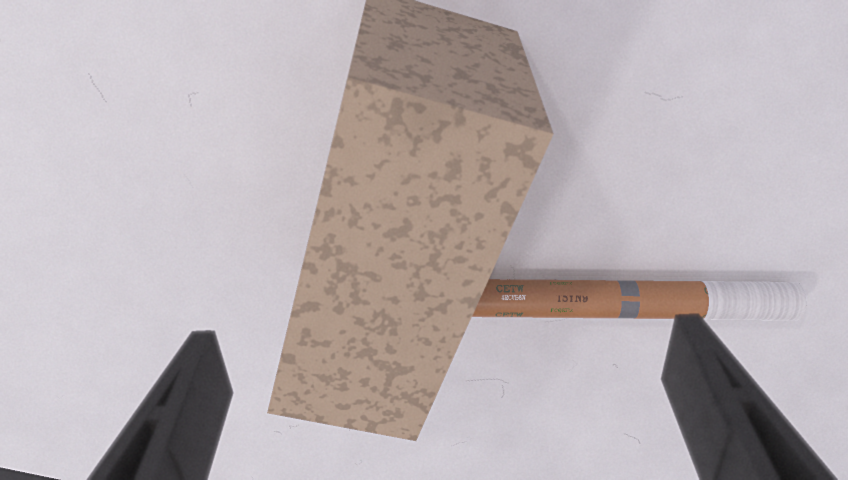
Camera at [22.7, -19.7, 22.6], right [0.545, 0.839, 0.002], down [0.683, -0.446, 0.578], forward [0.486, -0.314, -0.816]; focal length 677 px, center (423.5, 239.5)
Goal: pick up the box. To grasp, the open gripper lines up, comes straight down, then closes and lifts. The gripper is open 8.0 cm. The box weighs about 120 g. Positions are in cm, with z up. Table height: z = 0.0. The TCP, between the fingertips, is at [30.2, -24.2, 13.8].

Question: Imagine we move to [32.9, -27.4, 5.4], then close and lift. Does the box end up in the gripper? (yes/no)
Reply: yes
